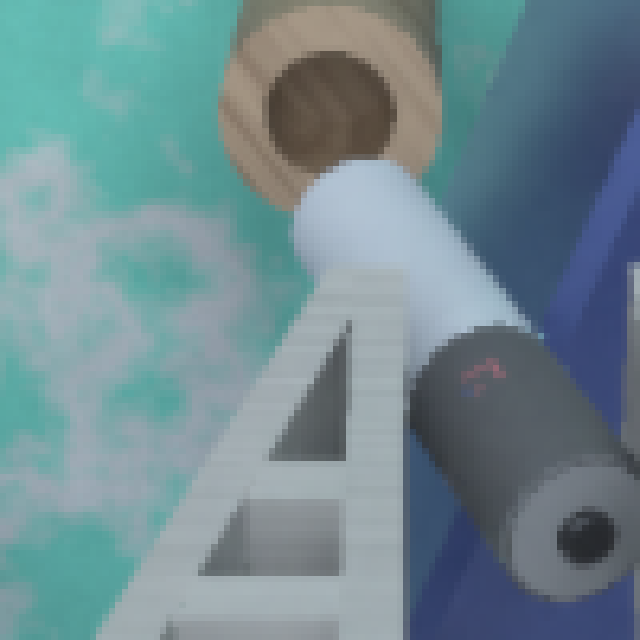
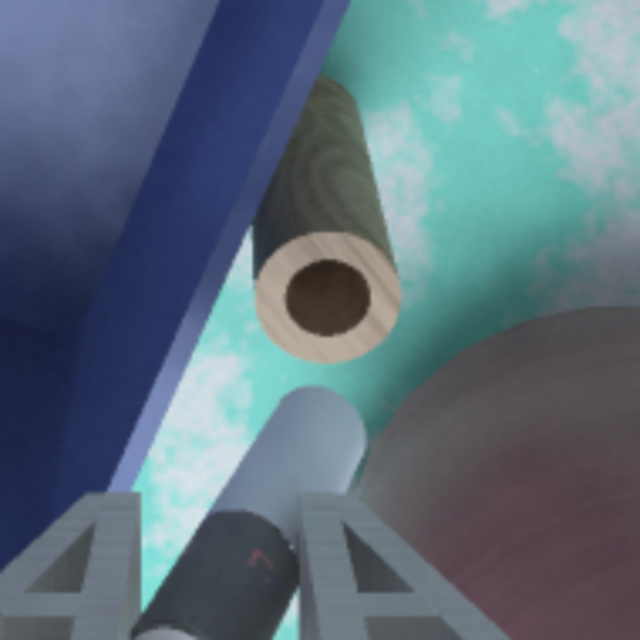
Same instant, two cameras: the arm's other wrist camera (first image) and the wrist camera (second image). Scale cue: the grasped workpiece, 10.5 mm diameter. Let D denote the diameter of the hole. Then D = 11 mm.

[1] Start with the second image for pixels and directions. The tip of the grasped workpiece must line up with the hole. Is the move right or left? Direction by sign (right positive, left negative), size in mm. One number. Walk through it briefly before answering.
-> Tip at (319, 430), hole at (327, 298)
Gap along the axis ≈ 27.2 mm
Pushed straight in, it lands at (305, 298)
Its miss has a component of 22.4 px left
Scale that way ≈ 7.85 px/mm
Offset = 22.4 / 7.85 = 2.9 mm
=> 2.9

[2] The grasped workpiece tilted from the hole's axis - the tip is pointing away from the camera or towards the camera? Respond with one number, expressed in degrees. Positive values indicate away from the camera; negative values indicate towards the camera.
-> 10

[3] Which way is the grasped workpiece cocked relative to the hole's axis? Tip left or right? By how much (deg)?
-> right, 18 deg
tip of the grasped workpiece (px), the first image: (358, 221)
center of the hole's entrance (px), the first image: (330, 114)
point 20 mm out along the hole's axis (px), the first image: (322, 190)
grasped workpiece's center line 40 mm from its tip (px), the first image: (558, 498)
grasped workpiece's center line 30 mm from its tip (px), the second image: (231, 586)
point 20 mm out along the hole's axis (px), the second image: (340, 391)
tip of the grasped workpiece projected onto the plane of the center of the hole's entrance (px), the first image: (364, 114)

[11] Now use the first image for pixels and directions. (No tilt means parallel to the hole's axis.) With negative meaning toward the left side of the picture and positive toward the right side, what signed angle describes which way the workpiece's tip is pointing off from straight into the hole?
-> -20°

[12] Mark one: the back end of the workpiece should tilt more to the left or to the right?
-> left
